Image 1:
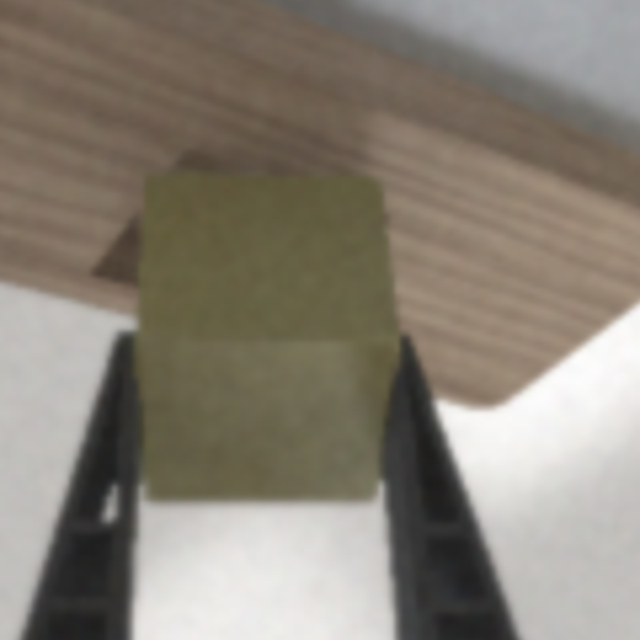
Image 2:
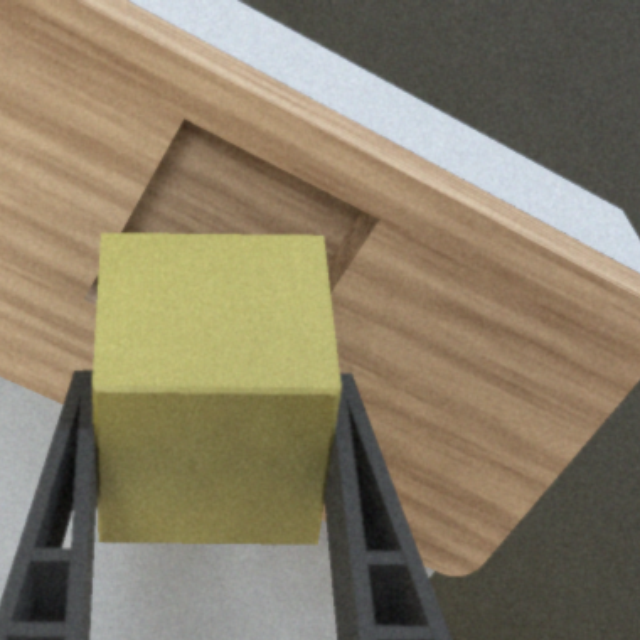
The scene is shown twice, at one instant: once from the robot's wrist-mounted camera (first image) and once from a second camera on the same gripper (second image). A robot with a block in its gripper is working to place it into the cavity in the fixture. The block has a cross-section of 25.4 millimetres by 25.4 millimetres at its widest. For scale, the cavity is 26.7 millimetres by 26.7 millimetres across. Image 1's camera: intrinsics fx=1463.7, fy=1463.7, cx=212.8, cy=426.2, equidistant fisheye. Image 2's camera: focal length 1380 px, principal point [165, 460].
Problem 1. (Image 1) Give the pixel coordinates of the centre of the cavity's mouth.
[236, 245]
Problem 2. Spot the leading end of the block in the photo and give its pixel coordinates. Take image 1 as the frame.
[259, 260]
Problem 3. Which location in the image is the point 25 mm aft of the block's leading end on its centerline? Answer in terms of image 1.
[263, 422]
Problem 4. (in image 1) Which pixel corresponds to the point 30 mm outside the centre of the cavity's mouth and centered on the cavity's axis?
[242, 470]
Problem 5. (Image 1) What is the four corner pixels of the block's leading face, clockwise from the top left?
[150, 174], [375, 178], [357, 338], [153, 336]
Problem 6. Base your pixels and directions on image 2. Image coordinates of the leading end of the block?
[208, 315]
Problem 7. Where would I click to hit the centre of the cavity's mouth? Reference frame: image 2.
[228, 260]
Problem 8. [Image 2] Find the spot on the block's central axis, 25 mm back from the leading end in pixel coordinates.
[212, 468]
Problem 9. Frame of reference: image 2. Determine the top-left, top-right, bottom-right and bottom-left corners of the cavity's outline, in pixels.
[184, 118], [380, 219], [268, 386], [83, 299]
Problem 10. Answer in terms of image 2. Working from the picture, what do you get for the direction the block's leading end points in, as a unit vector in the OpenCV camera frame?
[0.00, -0.74, 0.67]
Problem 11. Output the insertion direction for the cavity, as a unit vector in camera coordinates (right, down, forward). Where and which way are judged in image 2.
[0.02, -0.57, 0.82]
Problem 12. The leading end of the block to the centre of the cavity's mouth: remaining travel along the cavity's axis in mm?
5.5 mm
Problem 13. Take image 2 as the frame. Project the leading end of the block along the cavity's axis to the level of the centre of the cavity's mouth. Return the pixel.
[208, 293]
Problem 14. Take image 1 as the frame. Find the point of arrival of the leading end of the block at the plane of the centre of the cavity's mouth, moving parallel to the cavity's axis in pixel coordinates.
[258, 221]
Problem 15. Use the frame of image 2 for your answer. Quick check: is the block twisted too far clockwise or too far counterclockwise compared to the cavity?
counterclockwise
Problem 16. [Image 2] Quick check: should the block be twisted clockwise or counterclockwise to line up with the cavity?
clockwise
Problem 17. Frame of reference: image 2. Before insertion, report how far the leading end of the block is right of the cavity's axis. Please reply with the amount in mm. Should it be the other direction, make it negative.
-2.6
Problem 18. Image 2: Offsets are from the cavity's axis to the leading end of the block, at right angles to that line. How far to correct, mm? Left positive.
-2.6 mm
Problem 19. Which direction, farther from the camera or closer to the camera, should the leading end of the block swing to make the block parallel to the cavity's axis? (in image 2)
Farther
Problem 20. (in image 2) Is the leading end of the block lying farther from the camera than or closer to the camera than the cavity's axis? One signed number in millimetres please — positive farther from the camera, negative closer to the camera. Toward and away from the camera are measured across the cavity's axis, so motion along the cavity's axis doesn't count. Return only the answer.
+4.5
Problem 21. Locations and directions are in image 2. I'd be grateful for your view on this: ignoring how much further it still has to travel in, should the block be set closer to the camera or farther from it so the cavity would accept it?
closer
